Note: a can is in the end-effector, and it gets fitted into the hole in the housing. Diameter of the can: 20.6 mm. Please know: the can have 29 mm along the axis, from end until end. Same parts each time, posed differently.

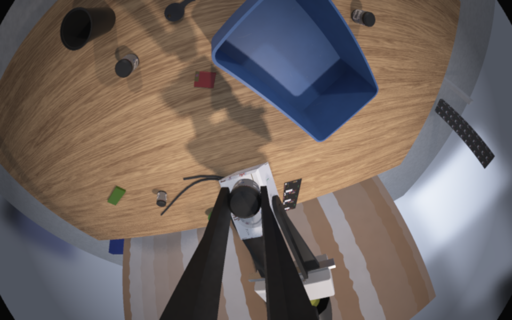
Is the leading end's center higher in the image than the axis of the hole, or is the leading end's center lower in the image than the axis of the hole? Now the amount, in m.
Higher, 0.0211 m
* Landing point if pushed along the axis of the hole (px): (248, 189)
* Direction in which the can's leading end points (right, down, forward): [0.00, -0.10, 0.99]

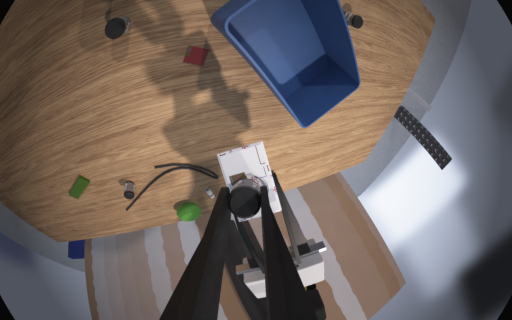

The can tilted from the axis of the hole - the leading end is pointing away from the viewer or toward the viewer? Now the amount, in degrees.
0°

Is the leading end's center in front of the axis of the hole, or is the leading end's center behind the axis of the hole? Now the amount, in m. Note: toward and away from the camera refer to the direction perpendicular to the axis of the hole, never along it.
Behind, 0.0011 m
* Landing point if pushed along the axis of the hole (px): (246, 191)
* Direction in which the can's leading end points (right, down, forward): [0.00, -0.10, 0.99]

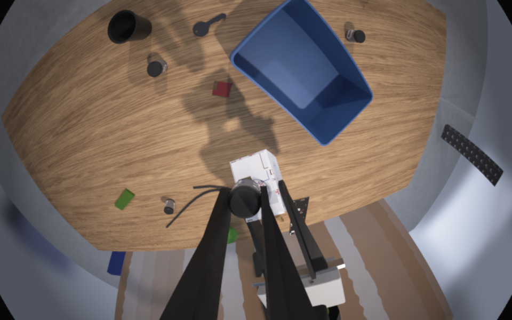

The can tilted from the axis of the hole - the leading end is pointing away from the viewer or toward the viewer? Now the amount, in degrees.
Away, 14°

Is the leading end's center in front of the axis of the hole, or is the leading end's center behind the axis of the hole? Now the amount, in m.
Behind, 0.0016 m
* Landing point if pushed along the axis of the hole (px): (253, 190)
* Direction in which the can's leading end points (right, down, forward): [0.00, -0.10, 0.99]

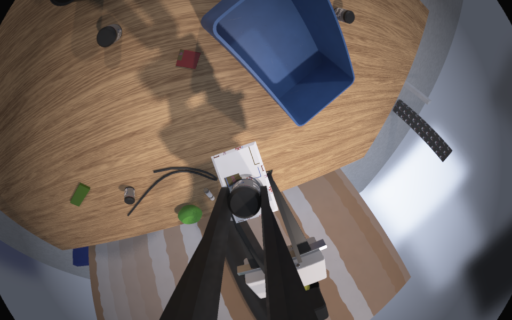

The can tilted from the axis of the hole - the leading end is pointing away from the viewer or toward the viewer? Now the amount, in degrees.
0°

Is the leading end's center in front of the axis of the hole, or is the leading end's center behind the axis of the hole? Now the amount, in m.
0.0000 m
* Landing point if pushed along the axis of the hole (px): (246, 191)
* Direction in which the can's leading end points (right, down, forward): [0.00, -0.10, 0.99]
